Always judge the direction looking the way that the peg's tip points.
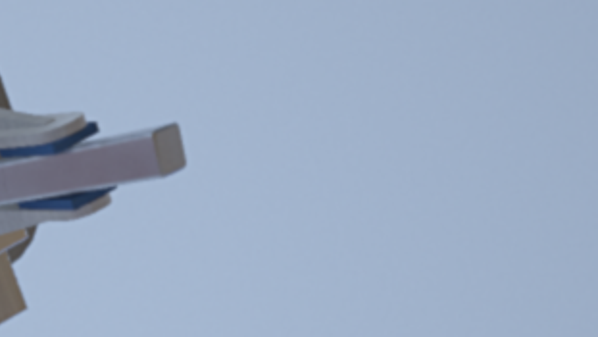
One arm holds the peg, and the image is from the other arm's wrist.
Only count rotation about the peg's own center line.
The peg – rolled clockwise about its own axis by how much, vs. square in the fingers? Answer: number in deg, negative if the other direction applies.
-8
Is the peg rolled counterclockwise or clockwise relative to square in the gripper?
Counterclockwise
